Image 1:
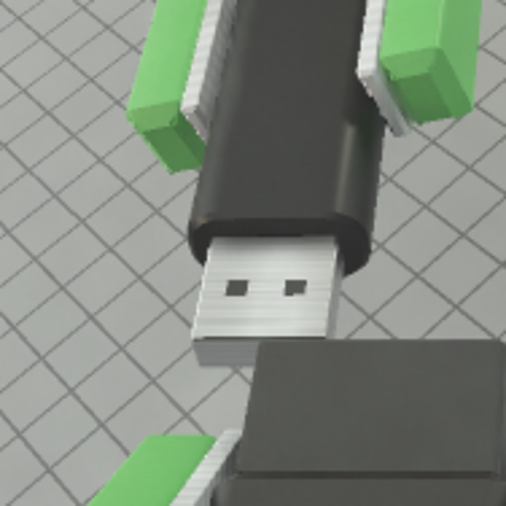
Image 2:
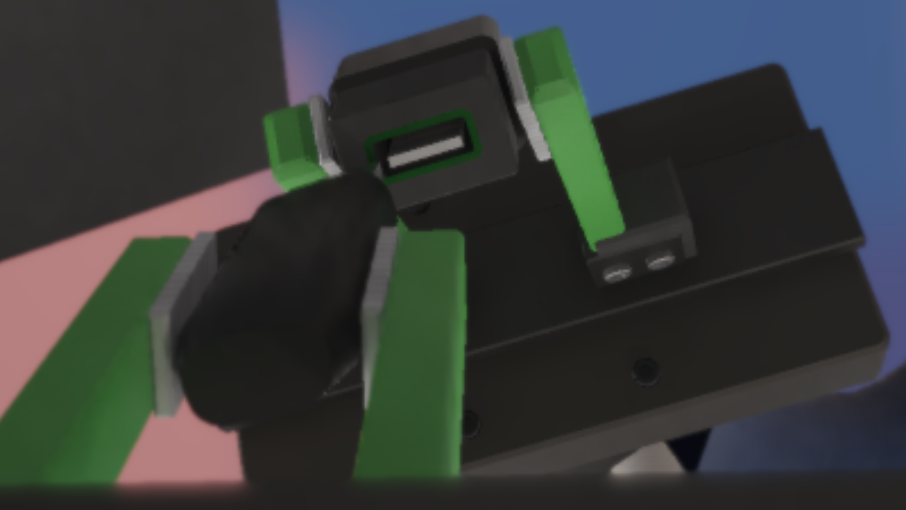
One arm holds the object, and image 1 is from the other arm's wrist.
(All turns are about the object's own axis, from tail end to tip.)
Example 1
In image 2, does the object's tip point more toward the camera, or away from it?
Away
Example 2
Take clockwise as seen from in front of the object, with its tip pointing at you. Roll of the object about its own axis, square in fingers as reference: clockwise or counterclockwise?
Clockwise
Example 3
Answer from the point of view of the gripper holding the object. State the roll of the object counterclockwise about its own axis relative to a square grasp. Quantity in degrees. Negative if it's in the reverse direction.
+16.8
